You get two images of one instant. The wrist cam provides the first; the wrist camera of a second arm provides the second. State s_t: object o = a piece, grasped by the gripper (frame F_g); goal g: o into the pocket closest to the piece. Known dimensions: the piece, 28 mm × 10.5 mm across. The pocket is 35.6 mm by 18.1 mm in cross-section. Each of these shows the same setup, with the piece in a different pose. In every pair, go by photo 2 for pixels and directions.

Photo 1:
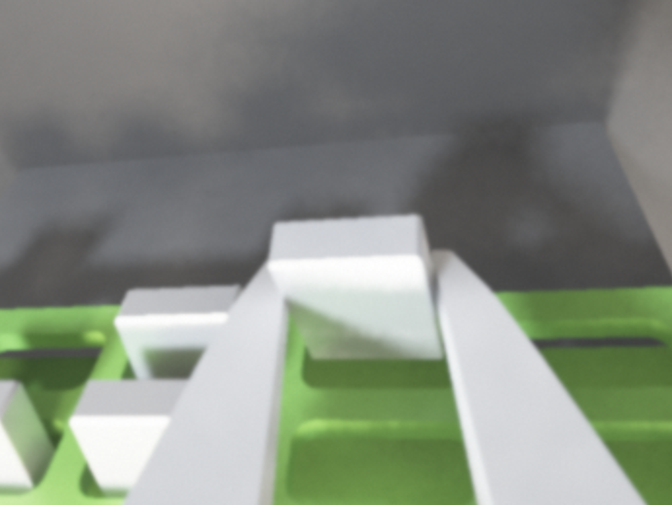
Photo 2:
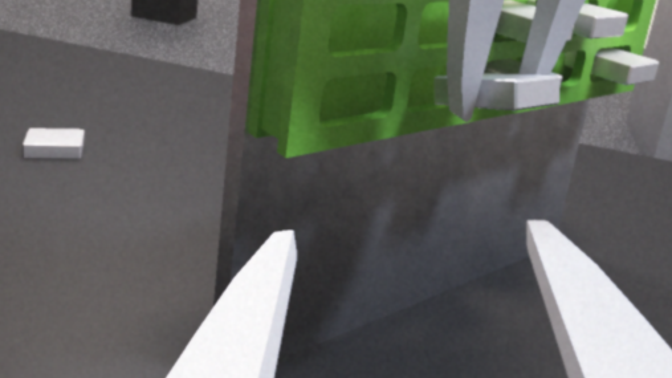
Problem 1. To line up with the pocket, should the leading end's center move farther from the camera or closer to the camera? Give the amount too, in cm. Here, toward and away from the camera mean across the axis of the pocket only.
Farther, 0.09 cm
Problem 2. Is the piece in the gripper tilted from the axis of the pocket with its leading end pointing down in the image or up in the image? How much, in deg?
Down, 15 degrees
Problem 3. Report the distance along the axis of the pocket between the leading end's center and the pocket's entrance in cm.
0.79 cm

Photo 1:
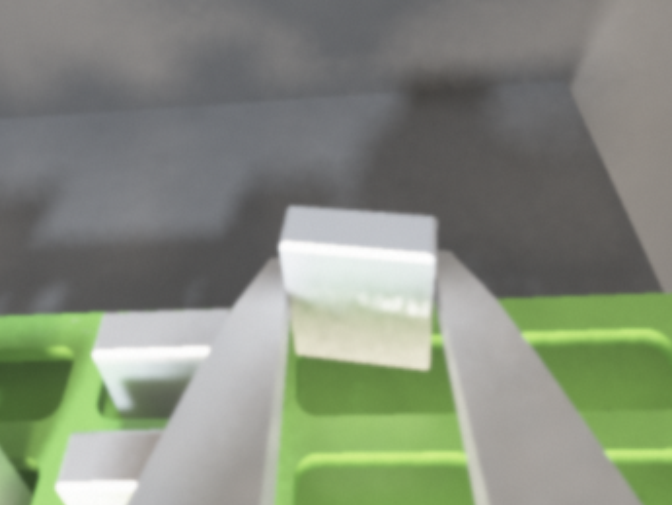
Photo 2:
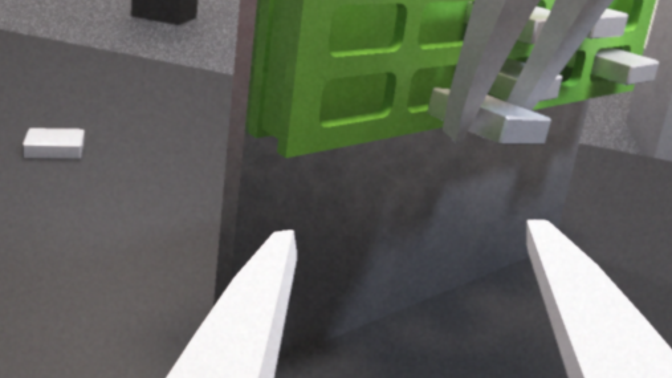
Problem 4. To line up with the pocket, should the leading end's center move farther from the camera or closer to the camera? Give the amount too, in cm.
Closer, 0.44 cm
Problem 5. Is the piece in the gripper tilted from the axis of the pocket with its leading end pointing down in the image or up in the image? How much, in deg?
Down, 1 degree
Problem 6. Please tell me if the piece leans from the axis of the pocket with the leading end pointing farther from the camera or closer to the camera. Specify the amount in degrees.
Farther, 2 degrees
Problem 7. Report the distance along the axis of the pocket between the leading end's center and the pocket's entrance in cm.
0.47 cm

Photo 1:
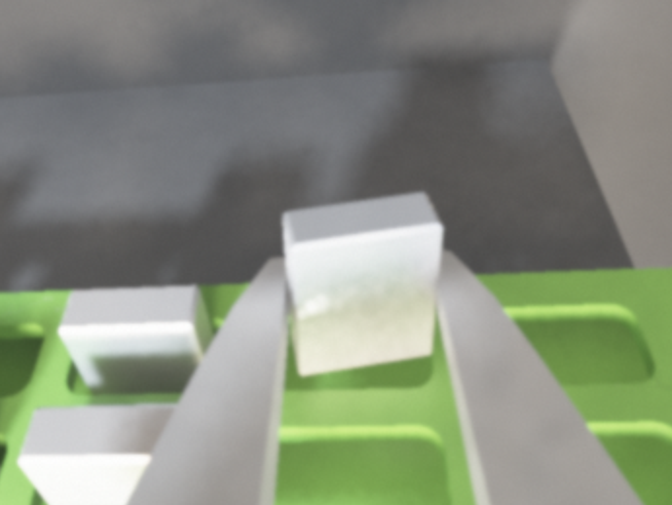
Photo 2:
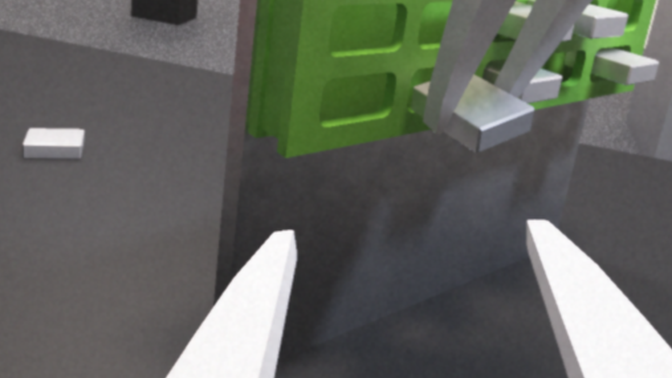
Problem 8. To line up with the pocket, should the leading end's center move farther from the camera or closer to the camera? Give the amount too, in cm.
Farther, 0.30 cm
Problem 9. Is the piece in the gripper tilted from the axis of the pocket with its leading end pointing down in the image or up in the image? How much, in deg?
Up, 7 degrees
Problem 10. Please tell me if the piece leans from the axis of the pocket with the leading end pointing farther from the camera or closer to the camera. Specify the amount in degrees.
Farther, 1 degree
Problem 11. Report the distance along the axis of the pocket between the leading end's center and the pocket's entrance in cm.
0.15 cm

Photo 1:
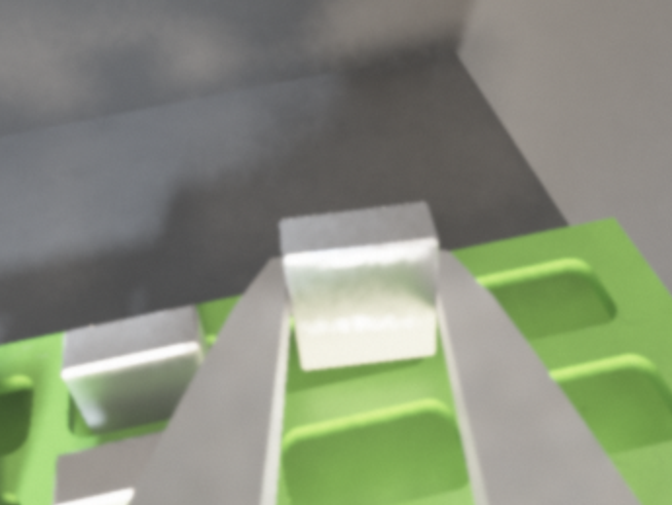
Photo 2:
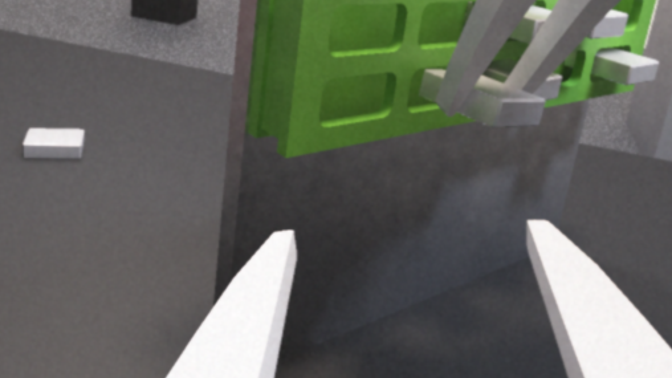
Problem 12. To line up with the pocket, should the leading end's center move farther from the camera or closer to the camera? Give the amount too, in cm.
Farther, 0.54 cm
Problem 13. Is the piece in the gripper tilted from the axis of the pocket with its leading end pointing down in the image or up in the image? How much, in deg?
0 degrees
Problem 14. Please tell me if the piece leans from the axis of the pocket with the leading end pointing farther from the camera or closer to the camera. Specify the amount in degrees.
Closer, 1 degree
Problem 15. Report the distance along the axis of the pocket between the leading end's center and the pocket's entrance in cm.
0.49 cm
